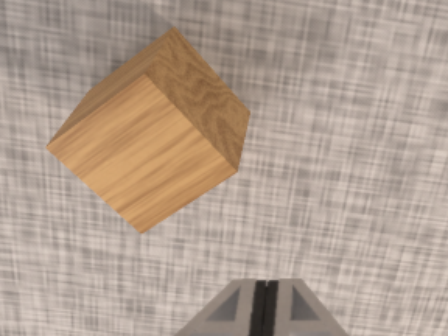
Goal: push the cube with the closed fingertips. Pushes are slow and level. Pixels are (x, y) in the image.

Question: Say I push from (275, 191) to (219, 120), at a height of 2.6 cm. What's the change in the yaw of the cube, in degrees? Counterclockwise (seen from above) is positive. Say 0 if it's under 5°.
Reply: 27
